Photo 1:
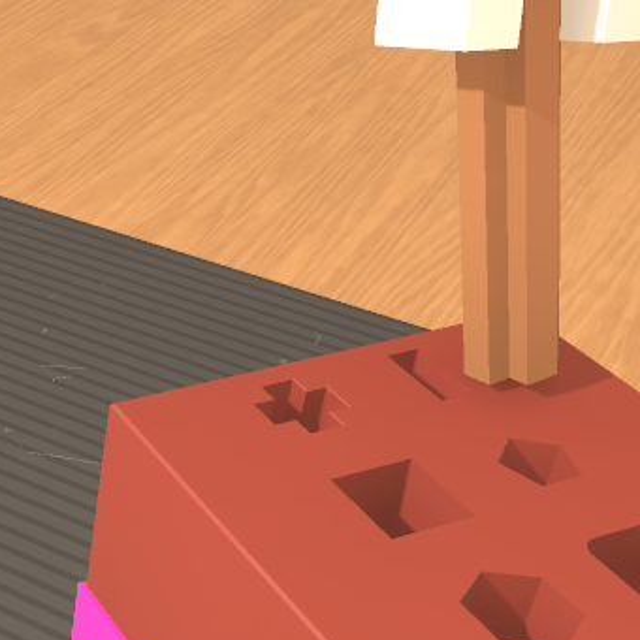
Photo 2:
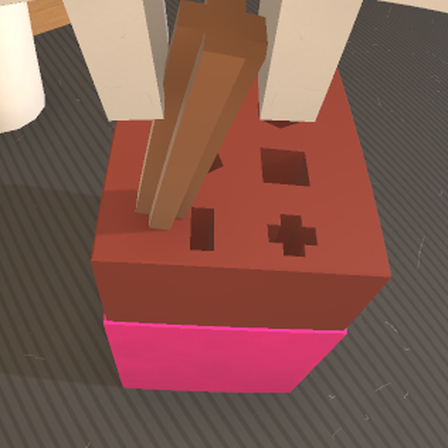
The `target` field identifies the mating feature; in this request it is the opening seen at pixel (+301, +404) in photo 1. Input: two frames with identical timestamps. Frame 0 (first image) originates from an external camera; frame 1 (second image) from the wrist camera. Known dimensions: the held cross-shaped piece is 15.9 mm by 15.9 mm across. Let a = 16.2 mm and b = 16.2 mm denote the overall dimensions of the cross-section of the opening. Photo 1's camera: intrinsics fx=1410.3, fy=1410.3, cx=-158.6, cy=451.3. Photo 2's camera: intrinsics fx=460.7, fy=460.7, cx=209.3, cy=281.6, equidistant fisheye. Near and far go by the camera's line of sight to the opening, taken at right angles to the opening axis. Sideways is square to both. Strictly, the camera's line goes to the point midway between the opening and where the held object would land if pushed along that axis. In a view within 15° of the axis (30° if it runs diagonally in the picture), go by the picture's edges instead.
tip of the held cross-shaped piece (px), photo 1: (511, 366)
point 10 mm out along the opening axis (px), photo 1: (311, 360)
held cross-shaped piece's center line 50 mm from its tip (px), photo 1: (508, 112)
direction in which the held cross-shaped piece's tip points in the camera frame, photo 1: [0.22, 0.87, 0.44]
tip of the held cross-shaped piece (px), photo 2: (161, 205)
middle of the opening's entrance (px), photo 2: (292, 234)
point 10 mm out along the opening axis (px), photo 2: (300, 216)
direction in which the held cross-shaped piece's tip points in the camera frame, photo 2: [-0.22, 0.23, 0.95]
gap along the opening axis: 3 mm
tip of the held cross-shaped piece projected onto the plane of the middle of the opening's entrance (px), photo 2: (161, 210)
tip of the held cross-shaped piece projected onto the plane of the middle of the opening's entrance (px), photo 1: (507, 377)
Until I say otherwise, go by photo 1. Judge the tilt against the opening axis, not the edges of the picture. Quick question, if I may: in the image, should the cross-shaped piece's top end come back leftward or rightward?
It should come back 15° rightward.
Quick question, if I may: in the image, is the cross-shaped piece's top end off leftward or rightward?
It is off 15° leftward.
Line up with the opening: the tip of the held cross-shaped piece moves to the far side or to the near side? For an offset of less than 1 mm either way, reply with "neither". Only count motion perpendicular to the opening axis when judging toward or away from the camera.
near side
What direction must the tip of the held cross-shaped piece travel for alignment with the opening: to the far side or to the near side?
near side
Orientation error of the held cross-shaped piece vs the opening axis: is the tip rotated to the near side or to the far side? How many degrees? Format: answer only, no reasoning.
near side, 4°
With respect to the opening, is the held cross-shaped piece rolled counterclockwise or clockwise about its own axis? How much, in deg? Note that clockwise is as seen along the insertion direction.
0°
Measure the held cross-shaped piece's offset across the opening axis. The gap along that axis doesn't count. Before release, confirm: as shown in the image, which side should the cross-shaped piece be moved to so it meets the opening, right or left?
Left
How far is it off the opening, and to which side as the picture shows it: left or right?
34 mm to the right
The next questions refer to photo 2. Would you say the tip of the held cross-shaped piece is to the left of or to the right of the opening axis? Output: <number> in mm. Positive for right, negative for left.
-43
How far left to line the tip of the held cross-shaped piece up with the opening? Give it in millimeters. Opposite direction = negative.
-43
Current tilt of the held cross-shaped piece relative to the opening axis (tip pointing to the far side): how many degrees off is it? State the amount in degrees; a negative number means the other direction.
12
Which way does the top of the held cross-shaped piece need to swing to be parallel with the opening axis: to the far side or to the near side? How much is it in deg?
far side, 12°
